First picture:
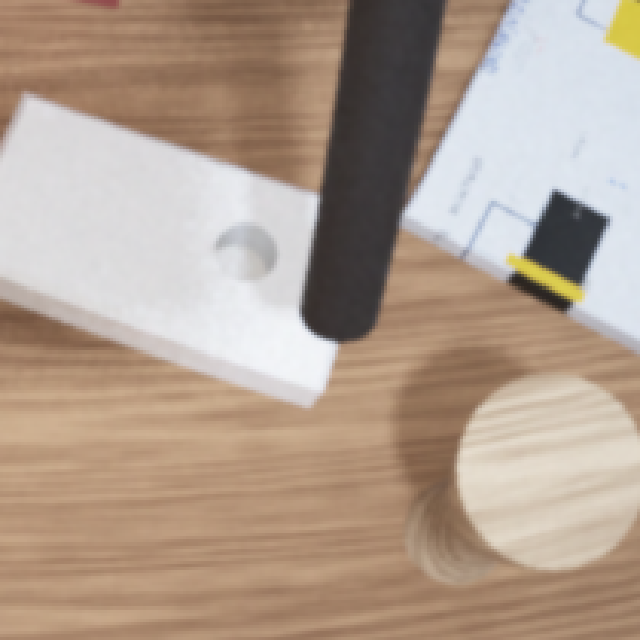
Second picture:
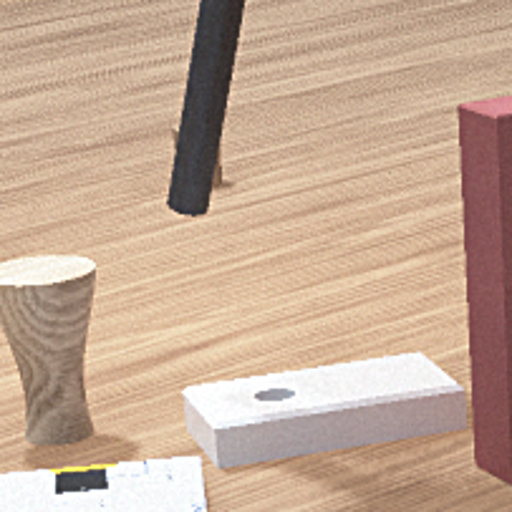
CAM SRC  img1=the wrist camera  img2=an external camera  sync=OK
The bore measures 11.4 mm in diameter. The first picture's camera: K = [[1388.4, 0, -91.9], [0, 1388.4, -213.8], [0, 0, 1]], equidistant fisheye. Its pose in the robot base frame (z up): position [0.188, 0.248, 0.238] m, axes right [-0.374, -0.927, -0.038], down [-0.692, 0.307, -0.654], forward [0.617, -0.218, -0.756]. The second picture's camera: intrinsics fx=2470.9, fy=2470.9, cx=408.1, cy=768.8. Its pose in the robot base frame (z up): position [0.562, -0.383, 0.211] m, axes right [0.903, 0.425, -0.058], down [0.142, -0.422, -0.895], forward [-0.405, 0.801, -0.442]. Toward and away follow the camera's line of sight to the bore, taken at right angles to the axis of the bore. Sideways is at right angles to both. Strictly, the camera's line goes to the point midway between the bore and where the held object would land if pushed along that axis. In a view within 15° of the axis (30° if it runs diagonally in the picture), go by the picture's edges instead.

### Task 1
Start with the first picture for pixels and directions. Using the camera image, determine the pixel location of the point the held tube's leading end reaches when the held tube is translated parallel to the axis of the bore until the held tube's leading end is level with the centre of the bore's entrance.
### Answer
(272, 404)
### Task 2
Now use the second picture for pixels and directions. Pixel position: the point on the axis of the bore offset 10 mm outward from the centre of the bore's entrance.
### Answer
(271, 358)
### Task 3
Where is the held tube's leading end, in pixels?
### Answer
(187, 205)
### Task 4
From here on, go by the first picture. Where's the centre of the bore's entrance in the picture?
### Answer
(246, 252)
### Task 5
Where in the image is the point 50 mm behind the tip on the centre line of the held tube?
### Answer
(393, 26)
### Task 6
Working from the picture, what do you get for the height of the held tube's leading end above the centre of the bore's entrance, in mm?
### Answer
46.9 mm
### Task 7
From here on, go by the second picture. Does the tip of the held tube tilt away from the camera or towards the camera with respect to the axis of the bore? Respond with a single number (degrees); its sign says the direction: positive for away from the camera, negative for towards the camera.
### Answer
16
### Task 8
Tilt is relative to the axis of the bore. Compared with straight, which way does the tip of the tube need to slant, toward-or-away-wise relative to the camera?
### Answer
Toward the camera
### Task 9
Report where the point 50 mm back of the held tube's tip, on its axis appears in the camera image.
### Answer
(218, 28)
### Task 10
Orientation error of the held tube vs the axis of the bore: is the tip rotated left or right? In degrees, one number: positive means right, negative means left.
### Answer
-14
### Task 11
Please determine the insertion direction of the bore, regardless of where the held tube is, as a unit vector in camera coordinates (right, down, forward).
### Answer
[0.06, 0.90, 0.44]
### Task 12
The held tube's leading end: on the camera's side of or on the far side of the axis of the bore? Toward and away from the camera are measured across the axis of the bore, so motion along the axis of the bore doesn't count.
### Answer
Far side
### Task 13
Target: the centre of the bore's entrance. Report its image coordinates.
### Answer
(274, 394)
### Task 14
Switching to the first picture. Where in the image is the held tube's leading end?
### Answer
(338, 312)
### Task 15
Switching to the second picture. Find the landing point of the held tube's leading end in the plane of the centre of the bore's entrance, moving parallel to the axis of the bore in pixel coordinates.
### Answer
(204, 376)
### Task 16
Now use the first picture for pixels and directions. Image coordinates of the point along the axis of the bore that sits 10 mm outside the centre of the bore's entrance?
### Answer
(256, 230)
